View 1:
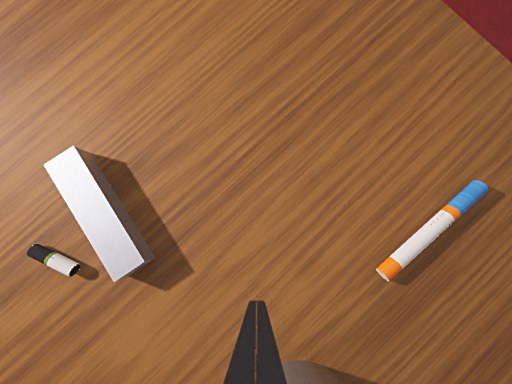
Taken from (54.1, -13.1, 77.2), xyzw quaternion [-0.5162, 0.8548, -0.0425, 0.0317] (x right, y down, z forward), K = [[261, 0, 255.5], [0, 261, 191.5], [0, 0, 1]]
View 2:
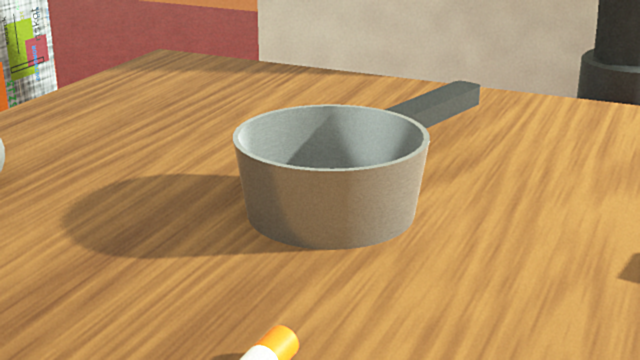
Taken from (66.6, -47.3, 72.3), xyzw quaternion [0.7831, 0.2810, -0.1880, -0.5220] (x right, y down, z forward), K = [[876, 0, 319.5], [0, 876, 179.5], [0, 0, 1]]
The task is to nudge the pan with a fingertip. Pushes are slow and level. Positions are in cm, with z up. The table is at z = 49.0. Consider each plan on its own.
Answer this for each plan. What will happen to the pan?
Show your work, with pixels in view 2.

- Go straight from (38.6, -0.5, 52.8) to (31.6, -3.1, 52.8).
Center of mass: (338, 178)
Path: (444, 138) to (337, 126)
Looking along the push, its line passes 4.7 cm right of the center of mass.
Pushing on the right turns it counterclockwise.
Answer: It slides, and turns counterclockwise by about 40° (seen from above).

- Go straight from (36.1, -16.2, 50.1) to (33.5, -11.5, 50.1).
Center of mass: (338, 178)
Path: (252, 248) to (274, 209)
Looking along the push, its line passes 3.4 cm left of the center of mass.
Pushing on the left turns it clockwise.
Answer: It slides, and turns clockwise by about 25° (seen from above).
